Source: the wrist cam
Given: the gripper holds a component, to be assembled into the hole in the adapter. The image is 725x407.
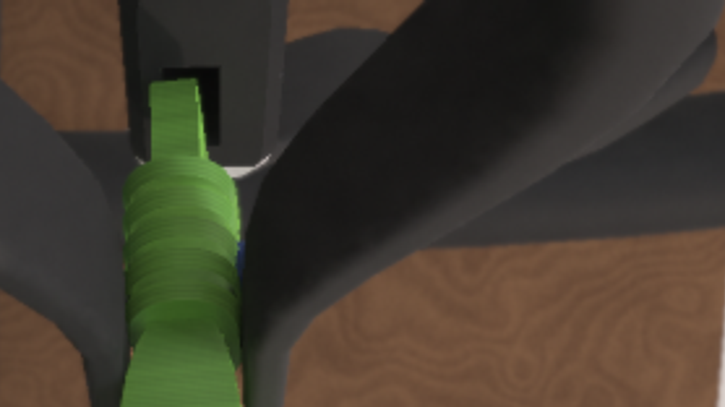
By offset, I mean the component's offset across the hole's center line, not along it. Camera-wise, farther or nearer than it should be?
Nearer
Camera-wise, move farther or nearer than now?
Farther
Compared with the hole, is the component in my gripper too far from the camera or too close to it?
It's too close to the camera.
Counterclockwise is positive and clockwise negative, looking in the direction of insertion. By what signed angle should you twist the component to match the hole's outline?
-6°
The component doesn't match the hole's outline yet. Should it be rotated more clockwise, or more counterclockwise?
It should be rotated more clockwise.
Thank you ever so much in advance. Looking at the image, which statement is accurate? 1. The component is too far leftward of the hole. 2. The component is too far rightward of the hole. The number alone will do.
1
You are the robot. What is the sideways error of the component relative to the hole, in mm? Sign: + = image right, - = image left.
-2 mm
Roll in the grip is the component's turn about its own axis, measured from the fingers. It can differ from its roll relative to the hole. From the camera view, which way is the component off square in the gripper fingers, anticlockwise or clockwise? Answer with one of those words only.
anticlockwise
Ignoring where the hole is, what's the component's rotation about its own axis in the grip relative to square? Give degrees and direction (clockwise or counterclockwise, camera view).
6° counterclockwise
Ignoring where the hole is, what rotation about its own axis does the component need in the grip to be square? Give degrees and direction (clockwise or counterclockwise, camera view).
6° clockwise
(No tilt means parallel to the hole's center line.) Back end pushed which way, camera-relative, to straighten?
Away from the camera.
